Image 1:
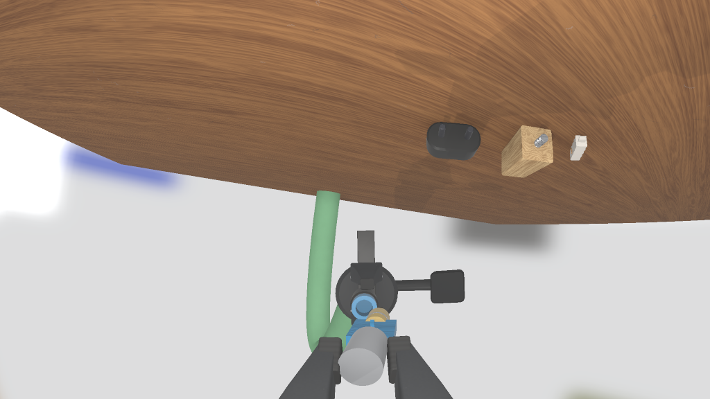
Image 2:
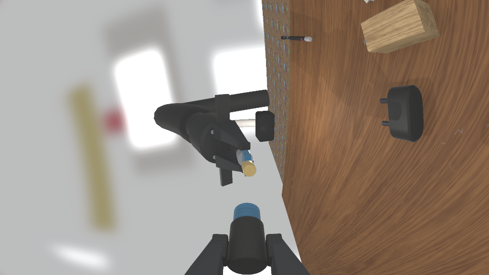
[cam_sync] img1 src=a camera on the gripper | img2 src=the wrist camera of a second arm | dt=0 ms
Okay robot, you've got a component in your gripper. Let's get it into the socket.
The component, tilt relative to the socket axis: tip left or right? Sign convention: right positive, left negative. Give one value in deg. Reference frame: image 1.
10

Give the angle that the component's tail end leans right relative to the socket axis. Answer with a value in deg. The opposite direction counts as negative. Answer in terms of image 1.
-10

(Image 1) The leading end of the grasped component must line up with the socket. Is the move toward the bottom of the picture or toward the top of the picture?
Down

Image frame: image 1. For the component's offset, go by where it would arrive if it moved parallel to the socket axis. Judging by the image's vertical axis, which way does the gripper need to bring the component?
Down

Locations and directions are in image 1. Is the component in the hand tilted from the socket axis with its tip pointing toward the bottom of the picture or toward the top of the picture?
Up

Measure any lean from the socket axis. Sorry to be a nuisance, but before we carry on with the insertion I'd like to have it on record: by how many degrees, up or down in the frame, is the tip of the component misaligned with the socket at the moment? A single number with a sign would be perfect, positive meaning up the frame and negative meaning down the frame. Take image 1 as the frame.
+7°
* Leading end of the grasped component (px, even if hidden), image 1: [379, 317]
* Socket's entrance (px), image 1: [364, 308]
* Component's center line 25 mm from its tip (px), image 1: [372, 335]
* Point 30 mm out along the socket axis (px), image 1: [364, 317]
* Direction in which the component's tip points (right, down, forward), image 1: [0.20, 0.10, 0.98]
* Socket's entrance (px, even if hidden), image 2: [246, 212]
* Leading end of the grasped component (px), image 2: [249, 170]
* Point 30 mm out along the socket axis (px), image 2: [246, 187]
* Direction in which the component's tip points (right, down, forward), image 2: [0.11, 0.18, -0.98]
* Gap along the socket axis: 43.4 mm
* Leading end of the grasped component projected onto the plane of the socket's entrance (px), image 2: [250, 204]
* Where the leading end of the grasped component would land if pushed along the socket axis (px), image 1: [375, 304]

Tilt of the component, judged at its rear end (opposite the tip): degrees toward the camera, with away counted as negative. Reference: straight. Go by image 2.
-10°

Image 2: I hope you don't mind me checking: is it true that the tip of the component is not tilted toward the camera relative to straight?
No
